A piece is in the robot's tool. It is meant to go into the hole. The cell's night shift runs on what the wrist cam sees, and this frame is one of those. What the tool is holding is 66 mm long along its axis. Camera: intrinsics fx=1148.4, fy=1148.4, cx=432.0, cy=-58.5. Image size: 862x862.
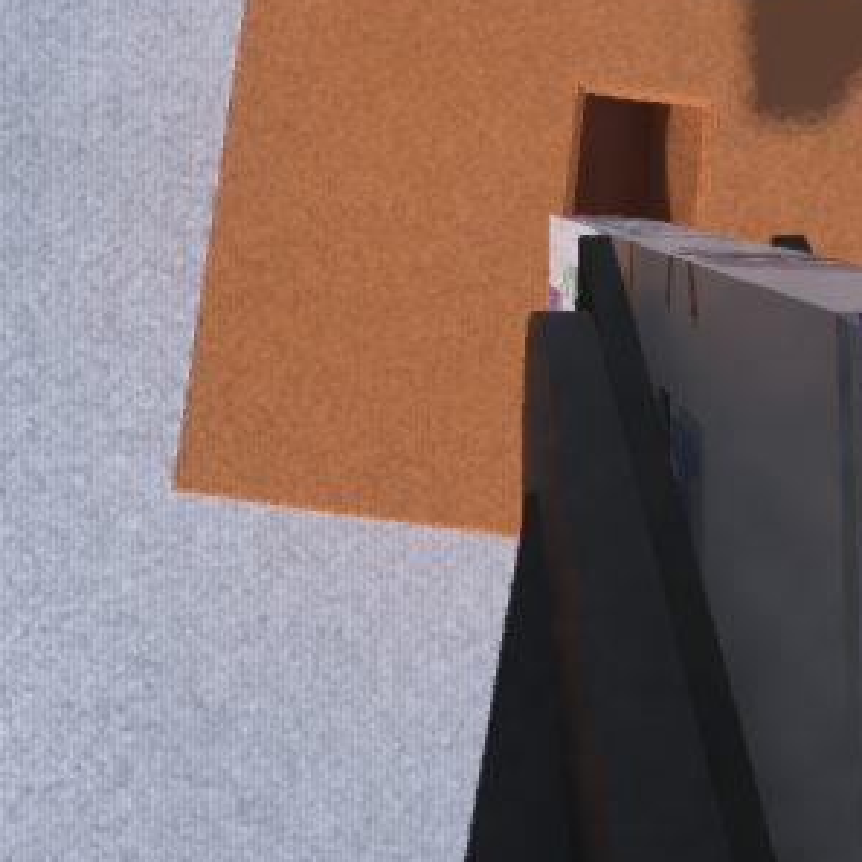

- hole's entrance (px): [636, 208]
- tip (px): [594, 325]
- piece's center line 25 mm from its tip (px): [655, 382]
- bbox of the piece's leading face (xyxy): [545, 213, 640, 440]
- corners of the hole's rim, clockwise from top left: [587, 92], [708, 108], [685, 327], [562, 310]
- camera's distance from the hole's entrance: 12.1 cm
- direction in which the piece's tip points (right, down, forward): [0.00, 0.20, 0.98]
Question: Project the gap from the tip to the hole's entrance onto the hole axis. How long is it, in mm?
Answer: Unclear when looking along the axis: probably 21 to 34 mm. A side view would settle it.
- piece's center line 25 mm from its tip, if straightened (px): [655, 421]
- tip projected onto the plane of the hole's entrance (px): [558, 269]
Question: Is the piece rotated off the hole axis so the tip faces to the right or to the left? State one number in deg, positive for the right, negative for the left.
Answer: 0
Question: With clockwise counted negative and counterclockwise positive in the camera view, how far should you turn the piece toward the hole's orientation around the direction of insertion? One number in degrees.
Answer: -5°
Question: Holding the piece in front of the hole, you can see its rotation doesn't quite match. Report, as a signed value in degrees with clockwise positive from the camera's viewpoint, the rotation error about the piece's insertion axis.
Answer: -5 degrees
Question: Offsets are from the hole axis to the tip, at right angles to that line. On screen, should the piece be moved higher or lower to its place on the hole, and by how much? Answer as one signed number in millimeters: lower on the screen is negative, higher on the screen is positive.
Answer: +5.9 mm
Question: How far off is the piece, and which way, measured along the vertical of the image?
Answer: 5.9 mm toward the bottom
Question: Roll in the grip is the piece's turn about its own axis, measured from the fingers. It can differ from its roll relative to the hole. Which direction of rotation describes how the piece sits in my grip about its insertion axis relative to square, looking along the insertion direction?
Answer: Clockwise
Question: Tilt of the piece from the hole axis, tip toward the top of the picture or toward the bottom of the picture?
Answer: down
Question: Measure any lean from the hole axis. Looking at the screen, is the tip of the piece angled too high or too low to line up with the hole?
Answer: Too low
